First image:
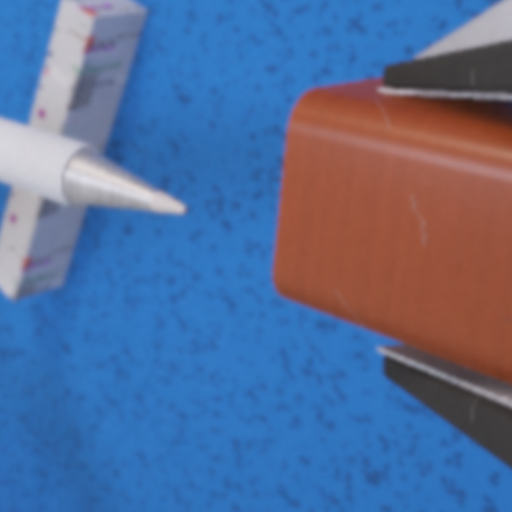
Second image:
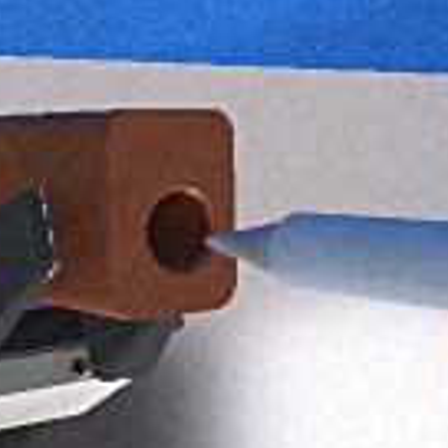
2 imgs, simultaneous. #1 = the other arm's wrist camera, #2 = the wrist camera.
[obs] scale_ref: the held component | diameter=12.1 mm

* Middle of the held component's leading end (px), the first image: (185, 210)
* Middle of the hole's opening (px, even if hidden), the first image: (342, 171)
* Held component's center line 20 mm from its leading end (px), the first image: (98, 181)
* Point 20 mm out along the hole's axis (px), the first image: (227, 142)
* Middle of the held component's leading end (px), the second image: (208, 241)
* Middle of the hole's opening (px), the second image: (181, 230)
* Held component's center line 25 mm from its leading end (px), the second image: (304, 251)
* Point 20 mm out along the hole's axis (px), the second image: (244, 236)
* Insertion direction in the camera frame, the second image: [-0.57, 0.05, 0.82]
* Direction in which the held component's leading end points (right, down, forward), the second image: [-0.57, 0.05, 0.82]
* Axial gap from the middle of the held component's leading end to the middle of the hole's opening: 27 mm
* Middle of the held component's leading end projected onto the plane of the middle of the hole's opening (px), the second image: (122, 232)
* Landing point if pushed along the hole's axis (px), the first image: (333, 260)
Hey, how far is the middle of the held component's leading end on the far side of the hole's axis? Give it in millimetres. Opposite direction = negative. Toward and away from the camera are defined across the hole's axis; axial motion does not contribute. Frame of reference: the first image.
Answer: 5
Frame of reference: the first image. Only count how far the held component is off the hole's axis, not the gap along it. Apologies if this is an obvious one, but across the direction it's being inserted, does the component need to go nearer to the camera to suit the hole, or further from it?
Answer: nearer
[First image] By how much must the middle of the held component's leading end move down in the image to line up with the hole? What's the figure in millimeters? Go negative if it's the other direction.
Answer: -13
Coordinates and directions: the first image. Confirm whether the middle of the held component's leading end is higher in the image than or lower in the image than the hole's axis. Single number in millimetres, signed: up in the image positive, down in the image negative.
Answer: -13
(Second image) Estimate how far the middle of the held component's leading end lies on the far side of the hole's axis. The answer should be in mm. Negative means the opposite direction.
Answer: -14
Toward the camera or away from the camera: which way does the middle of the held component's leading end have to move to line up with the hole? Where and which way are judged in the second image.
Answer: Away
